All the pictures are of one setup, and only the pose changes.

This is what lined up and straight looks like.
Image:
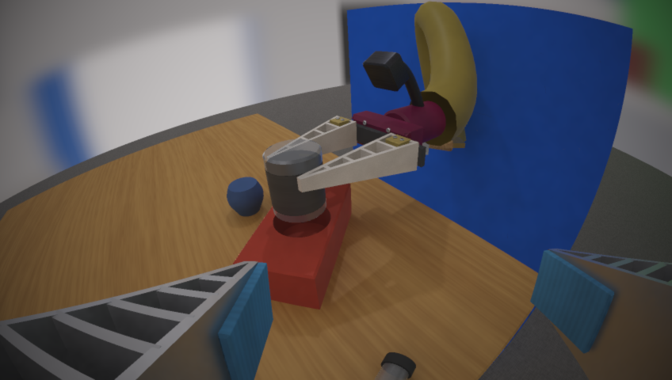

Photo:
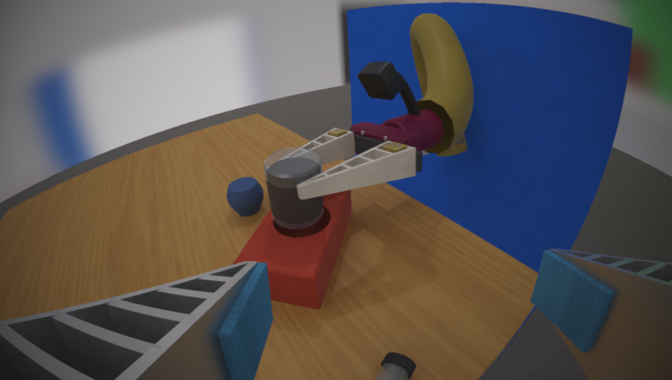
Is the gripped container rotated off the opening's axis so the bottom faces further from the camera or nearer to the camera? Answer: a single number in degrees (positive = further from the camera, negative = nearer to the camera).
6
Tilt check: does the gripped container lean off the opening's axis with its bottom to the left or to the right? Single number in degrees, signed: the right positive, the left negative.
-2

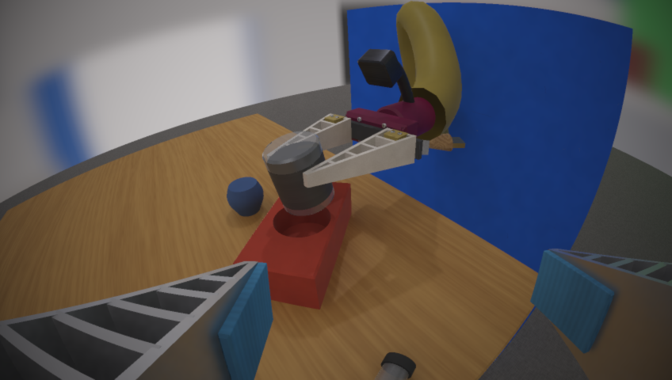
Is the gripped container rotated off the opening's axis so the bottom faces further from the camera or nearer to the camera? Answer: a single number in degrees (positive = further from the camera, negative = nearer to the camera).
6
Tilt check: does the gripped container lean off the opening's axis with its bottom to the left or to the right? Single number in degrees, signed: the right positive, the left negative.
11

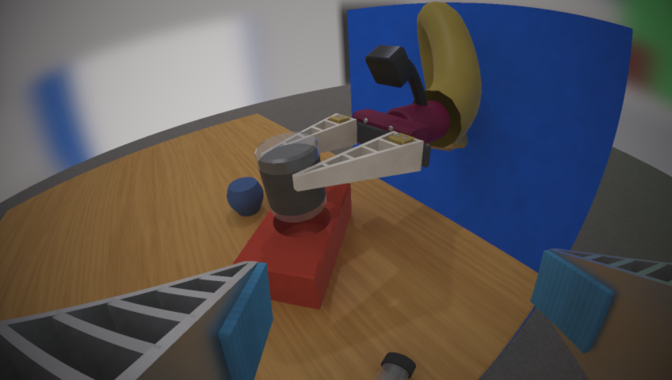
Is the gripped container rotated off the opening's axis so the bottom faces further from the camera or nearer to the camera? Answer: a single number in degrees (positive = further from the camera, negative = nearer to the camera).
4
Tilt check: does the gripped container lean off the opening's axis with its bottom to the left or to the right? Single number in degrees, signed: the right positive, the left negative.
4

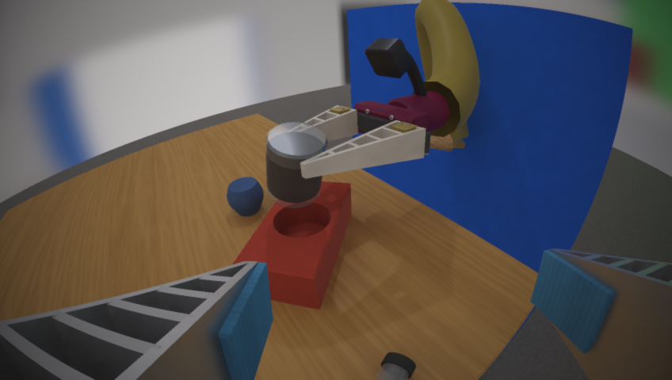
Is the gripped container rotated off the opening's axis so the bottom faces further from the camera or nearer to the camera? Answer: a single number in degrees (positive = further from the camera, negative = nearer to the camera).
17
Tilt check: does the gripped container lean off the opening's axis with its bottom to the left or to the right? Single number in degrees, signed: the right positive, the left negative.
-8
